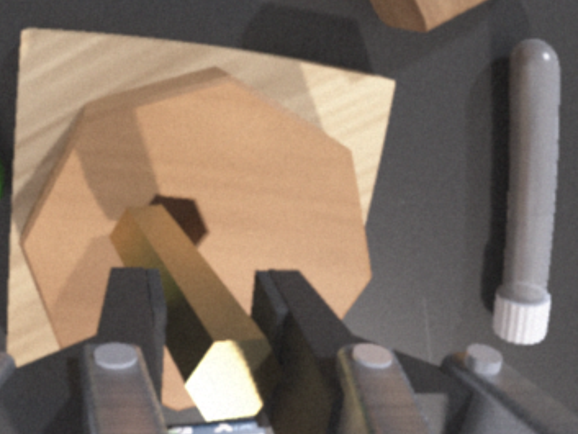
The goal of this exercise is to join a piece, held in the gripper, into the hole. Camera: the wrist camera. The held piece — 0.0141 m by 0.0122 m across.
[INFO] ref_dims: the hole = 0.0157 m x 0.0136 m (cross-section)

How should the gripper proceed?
Swing the piece's tail end 10° to the left and 4° toward the viewer, pivoting on its tip. Roll it 5° clockwise, as seen from its tail end. Shift the piece 6 mm to the right and 2 mm away from the viewer. Then slide it straight in.
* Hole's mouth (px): (170, 228)
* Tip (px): (143, 234)
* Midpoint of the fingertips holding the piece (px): (202, 326)
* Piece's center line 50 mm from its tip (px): (228, 368)
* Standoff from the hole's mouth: 7 mm
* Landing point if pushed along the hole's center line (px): (141, 223)
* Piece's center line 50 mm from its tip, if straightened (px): (163, 363)
